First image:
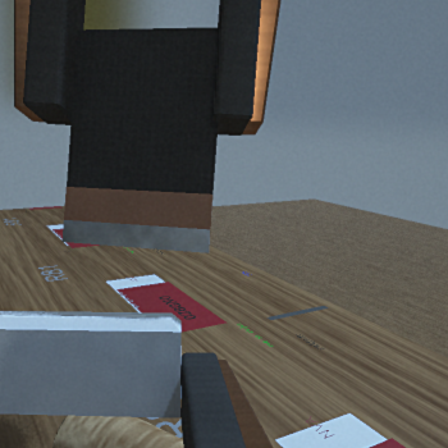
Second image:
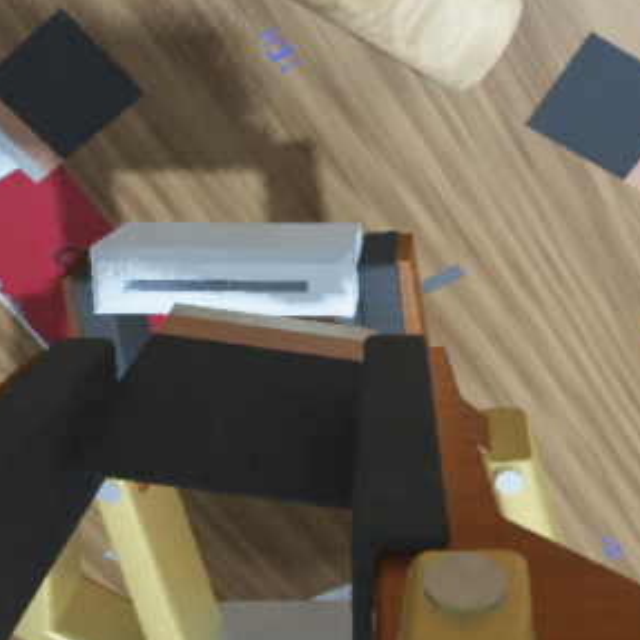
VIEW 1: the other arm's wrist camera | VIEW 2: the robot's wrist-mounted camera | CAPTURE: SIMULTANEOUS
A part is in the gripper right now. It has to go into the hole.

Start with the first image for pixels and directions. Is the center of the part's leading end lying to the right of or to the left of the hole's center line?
Right

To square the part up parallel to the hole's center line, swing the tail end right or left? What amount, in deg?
Left, 4 deg

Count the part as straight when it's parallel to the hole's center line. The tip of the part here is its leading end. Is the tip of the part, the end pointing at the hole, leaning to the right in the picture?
No

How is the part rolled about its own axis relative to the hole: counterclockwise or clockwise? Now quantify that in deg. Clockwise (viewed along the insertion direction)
Clockwise, 9 deg

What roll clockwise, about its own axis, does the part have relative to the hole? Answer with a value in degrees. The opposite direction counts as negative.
9

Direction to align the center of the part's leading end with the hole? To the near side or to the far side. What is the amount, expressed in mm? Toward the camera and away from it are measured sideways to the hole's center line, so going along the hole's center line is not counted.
Far side, 2 mm

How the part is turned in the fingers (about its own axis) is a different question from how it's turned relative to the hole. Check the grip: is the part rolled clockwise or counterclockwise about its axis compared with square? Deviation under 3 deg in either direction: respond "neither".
Clockwise
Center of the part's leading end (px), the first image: (133, 247)
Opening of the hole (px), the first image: (67, 314)
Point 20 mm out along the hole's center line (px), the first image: (67, 202)
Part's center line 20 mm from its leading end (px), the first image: (141, 133)
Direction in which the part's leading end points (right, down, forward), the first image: [-0.07, 1.00, 0.01]
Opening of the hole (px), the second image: (213, 286)
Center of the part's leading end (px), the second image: (276, 319)
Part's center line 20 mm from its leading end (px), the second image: (251, 389)
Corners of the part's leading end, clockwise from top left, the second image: (178, 302), (375, 329), (374, 335), (177, 308)
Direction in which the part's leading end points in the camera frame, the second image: [0.00, -0.16, 0.99]
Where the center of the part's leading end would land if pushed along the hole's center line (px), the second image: (293, 287)
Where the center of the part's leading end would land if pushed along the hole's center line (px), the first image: (133, 315)

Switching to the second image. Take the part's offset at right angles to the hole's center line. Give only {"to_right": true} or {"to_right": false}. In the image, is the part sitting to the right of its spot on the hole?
{"to_right": true}

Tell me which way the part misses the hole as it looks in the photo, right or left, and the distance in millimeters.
Right, 12 millimeters

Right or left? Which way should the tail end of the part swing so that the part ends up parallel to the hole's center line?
Left

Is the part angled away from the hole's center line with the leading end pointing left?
Yes

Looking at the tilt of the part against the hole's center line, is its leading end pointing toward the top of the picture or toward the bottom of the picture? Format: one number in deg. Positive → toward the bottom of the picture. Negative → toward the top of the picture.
0
